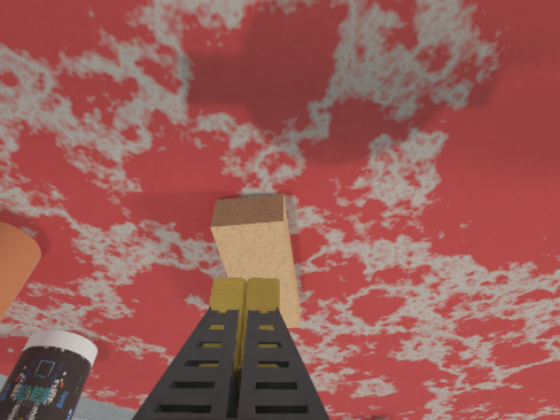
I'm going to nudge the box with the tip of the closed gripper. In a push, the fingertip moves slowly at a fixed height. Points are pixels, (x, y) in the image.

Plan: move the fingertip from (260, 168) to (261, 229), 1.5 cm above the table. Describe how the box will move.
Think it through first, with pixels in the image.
In the image, it goes mostly down.
The center of mass is at (262, 270). Projected to the push's height, it's at (262, 275).
The push's line passes through the center of mass.
Pushing down, through the center of mass, slides it with almost no turn.
Answer: It slides along with almost no turn.
